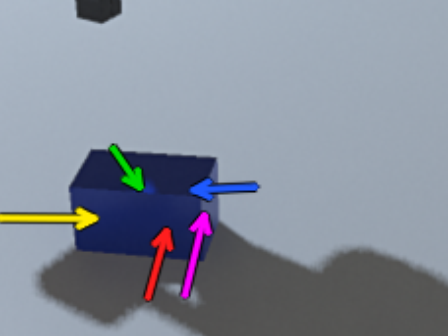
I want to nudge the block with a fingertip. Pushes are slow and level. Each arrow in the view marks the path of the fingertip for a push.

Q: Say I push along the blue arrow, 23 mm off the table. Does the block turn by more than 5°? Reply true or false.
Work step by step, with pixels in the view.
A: The push goes from (255, 186) to (193, 190).
In the view, it goes mostly left.
The center of mass is at (146, 204). Projected to the push's height, it's at (145, 191).
The push's line passes through the center of mass.
Pushing left, through the center of mass, slides it with almost no turn.
Answer: false
